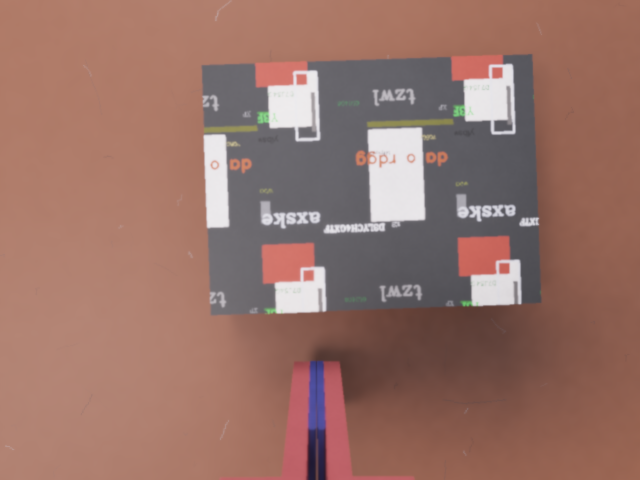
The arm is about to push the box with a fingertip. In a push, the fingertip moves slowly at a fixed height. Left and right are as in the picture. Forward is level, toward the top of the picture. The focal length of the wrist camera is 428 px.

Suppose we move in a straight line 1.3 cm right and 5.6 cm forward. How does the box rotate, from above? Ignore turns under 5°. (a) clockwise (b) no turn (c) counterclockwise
b

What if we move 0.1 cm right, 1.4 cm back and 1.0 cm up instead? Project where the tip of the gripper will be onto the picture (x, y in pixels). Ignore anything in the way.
(318, 445)

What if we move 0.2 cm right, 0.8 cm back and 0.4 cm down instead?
(323, 408)

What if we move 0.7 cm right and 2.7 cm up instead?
(343, 423)

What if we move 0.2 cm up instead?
(316, 391)
